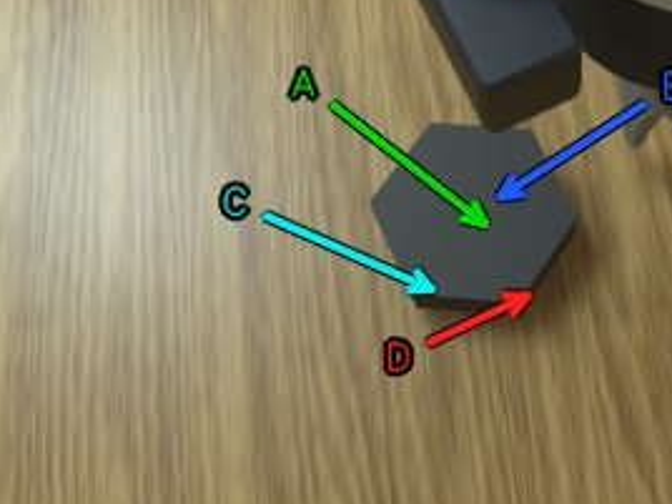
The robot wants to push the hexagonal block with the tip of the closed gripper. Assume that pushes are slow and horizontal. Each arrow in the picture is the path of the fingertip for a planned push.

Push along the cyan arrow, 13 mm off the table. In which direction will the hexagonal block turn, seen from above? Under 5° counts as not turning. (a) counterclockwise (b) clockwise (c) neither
a
